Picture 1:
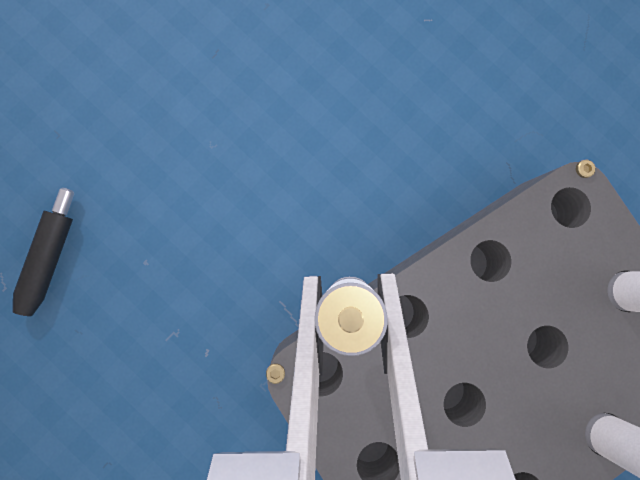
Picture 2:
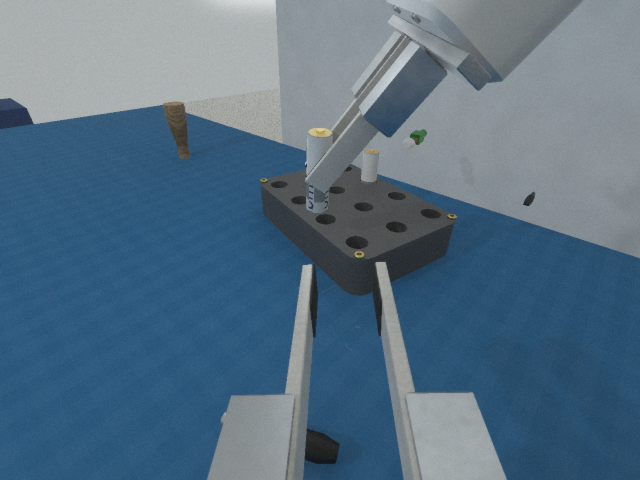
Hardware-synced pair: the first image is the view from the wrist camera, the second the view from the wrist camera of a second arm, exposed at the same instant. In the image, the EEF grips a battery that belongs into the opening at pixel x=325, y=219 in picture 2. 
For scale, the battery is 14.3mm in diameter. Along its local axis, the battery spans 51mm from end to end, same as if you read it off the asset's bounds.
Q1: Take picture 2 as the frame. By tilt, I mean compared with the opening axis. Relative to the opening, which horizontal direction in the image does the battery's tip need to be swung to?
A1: Right
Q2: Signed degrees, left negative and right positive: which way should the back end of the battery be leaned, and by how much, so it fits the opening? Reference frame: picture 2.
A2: -2°
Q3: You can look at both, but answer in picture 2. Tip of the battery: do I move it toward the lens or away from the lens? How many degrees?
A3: Toward the lens, 6°
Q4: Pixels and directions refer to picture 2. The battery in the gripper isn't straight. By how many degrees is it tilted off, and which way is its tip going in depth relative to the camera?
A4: 6°, tip away from the camera
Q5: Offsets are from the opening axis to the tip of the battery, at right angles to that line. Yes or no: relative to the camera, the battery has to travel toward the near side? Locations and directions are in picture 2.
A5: No
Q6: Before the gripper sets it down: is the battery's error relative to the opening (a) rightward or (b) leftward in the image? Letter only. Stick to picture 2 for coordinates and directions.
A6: b
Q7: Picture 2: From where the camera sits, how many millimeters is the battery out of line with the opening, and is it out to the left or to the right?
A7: 6 mm, to the left
